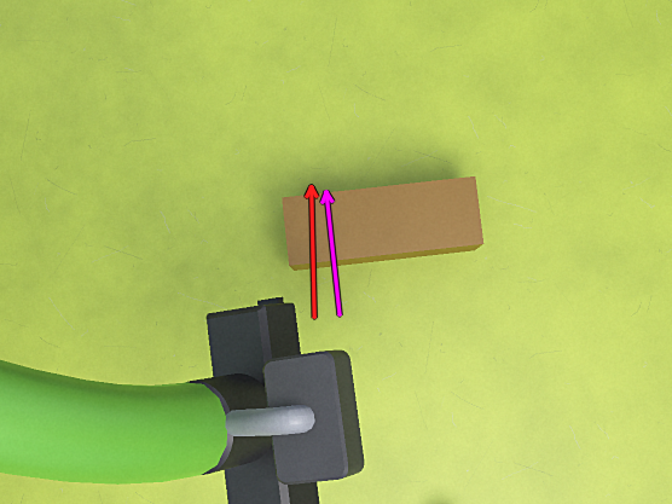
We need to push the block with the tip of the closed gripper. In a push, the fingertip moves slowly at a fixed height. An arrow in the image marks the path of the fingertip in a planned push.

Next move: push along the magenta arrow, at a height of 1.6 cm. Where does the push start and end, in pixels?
From [339, 314] to [326, 192]

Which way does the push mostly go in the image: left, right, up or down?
up

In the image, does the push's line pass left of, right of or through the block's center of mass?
Left of it

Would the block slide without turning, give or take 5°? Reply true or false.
false
